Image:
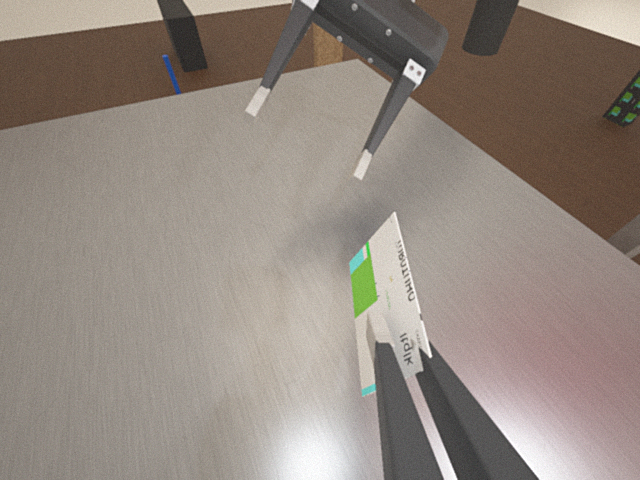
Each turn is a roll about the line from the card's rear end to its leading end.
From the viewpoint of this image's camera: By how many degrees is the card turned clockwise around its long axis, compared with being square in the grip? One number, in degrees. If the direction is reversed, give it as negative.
+24
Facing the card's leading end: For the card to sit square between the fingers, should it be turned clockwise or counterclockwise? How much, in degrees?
24° clockwise
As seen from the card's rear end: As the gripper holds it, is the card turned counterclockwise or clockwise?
Clockwise
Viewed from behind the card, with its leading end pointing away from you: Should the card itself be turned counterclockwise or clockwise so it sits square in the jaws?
Counterclockwise
